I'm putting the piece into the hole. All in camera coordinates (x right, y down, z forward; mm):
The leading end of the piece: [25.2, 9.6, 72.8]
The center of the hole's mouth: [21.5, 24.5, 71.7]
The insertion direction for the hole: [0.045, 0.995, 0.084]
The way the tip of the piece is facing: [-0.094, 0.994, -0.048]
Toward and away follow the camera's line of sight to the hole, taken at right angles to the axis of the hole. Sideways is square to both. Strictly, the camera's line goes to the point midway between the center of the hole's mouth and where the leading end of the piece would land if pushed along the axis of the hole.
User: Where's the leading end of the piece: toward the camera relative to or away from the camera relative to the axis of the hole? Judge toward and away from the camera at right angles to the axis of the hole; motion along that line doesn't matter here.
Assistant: Away
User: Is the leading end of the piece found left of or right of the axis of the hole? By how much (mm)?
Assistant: Right, 3 mm
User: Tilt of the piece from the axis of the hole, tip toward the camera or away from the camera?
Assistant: Toward
